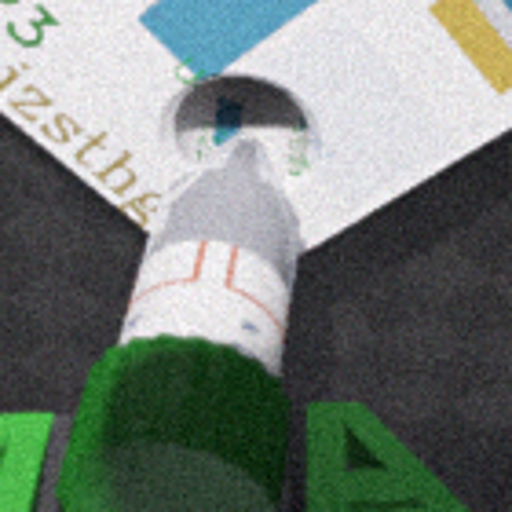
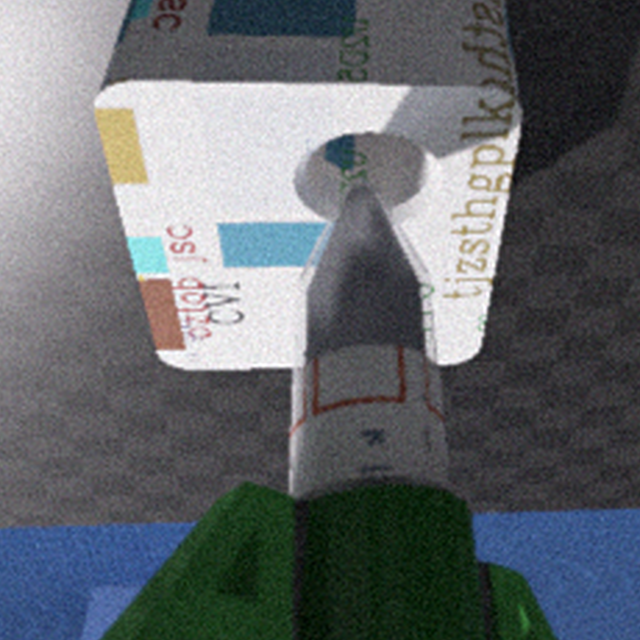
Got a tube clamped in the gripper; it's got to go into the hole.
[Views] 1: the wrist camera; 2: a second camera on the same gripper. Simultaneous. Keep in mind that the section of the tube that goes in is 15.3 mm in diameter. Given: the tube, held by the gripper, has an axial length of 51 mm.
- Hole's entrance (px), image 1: (240, 142)
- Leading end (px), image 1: (246, 146)
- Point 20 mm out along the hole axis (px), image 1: (225, 261)
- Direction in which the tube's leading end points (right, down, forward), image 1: [0.07, -0.75, 0.65]
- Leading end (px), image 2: (361, 188)
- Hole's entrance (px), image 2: (368, 182)
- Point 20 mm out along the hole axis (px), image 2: (365, 324)
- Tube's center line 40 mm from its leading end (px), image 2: (371, 535)
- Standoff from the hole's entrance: 1 mm
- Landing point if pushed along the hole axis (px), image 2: (361, 181)
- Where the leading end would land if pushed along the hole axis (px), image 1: (247, 140)
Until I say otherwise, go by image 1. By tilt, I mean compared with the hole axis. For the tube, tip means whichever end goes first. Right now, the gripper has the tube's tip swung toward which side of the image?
Right
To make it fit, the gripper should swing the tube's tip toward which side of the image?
Left
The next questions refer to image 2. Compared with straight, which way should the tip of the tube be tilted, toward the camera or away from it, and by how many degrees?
Away from the camera, 2.2°
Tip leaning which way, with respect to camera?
Toward the camera.
